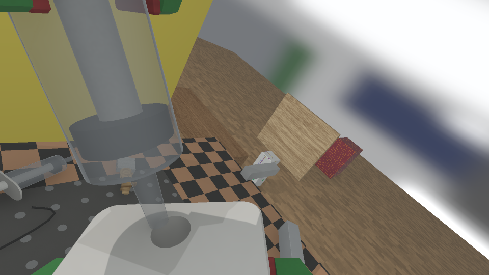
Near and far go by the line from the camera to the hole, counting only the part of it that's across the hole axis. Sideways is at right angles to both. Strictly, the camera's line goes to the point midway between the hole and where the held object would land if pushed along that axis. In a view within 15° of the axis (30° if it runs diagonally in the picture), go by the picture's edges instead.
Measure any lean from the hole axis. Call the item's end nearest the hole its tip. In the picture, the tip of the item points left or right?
right
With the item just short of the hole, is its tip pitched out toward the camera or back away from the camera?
Out toward the camera
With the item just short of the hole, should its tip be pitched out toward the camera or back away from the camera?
Back away from the camera
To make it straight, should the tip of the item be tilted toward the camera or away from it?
The tip should be tilted 8° away from the camera.
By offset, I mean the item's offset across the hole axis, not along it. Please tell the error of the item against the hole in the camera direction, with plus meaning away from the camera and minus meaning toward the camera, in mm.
+4 mm
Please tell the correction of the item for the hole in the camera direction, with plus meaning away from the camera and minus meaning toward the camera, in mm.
-4 mm
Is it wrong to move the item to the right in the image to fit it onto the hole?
No
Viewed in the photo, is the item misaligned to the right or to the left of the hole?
Left
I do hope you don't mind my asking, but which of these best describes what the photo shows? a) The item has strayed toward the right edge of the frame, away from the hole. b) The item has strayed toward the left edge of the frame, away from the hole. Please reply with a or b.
b
